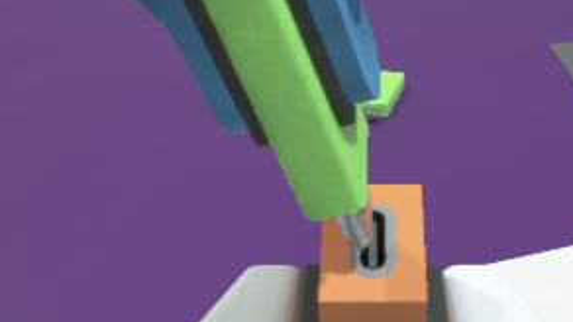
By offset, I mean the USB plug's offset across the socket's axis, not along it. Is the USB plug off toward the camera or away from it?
toward
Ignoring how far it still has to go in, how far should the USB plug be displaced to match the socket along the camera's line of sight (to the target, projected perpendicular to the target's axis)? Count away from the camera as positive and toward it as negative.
+1 mm
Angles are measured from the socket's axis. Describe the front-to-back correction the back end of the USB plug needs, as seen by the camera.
Leaning toward the camera
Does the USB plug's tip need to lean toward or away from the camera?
It needs to lean away from the camera.
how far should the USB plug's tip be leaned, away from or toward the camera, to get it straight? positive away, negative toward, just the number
+2°
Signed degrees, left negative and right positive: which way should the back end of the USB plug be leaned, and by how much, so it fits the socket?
+17°
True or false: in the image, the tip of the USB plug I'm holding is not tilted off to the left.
True
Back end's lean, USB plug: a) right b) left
b
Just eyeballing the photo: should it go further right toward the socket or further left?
It should go further right.
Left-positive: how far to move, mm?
-1 mm
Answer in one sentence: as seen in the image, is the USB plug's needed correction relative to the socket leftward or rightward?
Its needed correction is rightward.
